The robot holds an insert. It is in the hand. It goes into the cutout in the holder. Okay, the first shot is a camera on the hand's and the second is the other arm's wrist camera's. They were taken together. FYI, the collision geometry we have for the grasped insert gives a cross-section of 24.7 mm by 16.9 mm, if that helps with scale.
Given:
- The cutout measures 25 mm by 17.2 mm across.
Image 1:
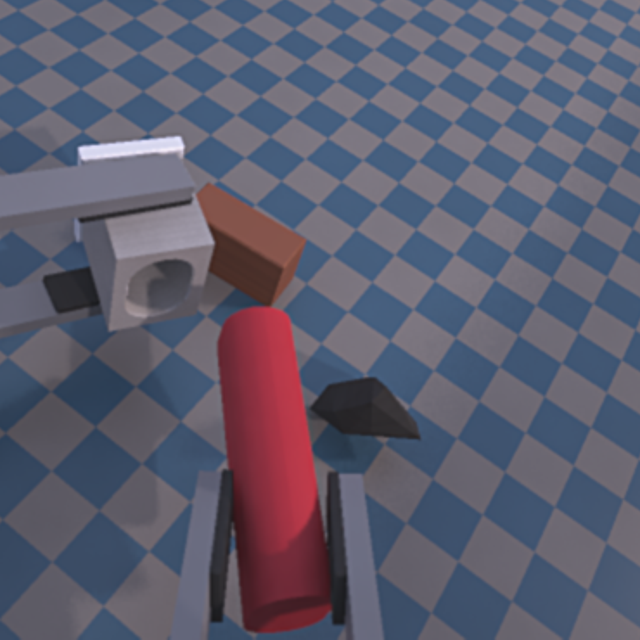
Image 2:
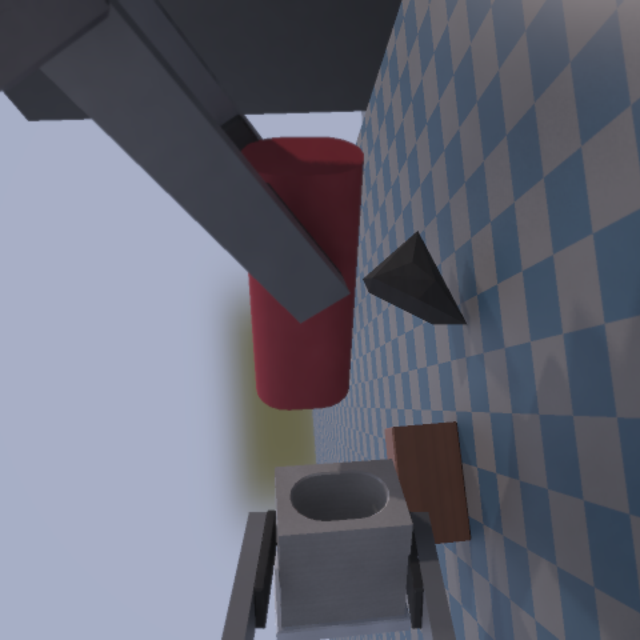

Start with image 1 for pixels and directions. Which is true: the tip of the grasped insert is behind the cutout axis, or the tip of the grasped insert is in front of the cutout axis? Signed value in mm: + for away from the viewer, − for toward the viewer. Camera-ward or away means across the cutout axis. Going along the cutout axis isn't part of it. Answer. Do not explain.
-2
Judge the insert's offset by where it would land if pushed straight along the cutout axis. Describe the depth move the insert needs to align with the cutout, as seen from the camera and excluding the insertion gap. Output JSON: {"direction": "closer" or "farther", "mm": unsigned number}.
{"direction": "farther", "mm": 2}
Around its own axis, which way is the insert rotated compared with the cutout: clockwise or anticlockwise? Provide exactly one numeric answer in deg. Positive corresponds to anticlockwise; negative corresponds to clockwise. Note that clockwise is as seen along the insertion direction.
-1
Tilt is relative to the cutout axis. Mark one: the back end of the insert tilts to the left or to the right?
left
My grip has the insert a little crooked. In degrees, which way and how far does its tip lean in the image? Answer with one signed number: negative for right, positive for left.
-12°
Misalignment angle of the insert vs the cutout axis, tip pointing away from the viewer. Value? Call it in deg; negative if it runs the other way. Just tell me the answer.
+5
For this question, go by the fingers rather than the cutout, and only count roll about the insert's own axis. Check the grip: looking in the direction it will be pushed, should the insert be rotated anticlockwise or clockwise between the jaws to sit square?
It should be rotated anticlockwise between the jaws.
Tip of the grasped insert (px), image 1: (253, 334)
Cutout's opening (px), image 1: (159, 289)
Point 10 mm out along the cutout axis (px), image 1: (170, 320)
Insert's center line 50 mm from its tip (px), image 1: (278, 536)
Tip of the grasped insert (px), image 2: (303, 385)
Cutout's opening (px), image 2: (339, 494)
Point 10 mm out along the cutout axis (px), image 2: (340, 464)
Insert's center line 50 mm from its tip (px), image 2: (302, 223)
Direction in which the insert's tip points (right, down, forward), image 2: [-0.03, 0.76, 0.65]
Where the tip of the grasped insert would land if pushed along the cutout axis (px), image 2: (303, 455)
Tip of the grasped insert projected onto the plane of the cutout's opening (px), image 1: (224, 260)
